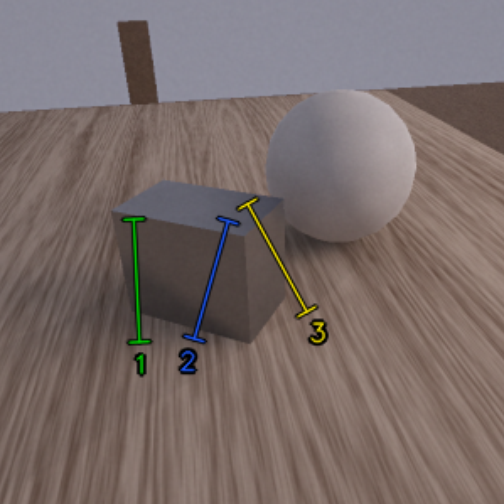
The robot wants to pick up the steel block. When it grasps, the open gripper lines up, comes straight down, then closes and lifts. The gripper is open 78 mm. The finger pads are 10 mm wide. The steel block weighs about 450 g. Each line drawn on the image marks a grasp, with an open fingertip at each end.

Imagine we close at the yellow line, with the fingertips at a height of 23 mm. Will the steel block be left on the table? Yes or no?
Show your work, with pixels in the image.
Open fingertips: (247, 204) and (306, 311)
Way in: clear.
The fingers overlap it by 17 mm from their tips.
They meet a corner or a slope.
That's too steep for friction to hold.
Answer: Yes
